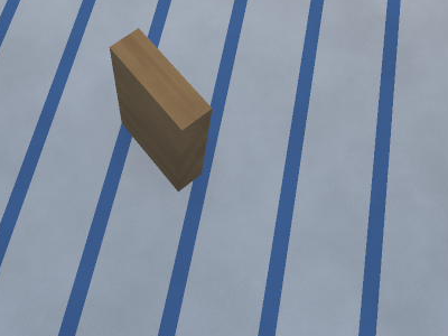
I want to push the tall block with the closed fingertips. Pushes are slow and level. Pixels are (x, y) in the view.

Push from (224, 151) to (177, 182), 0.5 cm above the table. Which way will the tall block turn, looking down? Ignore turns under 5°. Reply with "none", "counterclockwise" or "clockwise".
clockwise
